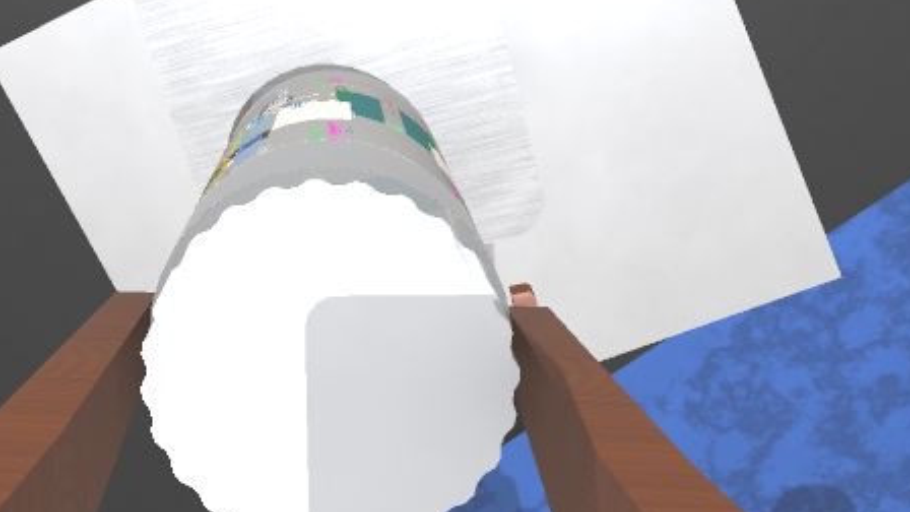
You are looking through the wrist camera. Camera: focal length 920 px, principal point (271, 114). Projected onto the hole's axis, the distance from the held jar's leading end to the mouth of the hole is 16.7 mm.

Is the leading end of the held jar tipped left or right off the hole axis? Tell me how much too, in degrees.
left, 2°
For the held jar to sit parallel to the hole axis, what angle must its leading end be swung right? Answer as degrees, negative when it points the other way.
2
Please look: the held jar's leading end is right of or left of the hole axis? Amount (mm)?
right, 2 mm
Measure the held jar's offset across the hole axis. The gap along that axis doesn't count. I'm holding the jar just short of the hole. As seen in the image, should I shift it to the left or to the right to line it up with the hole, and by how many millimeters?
To the left, 2 mm
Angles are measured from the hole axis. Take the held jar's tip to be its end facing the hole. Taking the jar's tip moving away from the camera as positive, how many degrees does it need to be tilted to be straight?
-5°
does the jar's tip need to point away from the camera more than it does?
no
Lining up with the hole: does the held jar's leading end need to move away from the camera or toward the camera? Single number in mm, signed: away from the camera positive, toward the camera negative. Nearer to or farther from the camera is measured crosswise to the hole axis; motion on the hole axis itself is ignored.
3
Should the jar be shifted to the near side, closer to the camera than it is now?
No
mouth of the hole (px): (326, 163)
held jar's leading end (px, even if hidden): (332, 173)
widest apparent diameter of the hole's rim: 203 px
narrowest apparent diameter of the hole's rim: 191 px
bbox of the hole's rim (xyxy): [227, 65, 428, 256]
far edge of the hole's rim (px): (307, 254)
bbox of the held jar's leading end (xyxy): [234, 76, 431, 266]
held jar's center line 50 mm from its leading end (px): (331, 229)
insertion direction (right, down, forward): [0.13, -0.26, 0.96]
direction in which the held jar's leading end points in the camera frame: [0.07, -0.19, 0.98]
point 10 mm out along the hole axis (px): (324, 174)
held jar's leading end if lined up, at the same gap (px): (322, 182)
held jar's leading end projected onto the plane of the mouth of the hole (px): (335, 155)
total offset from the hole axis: 4 mm
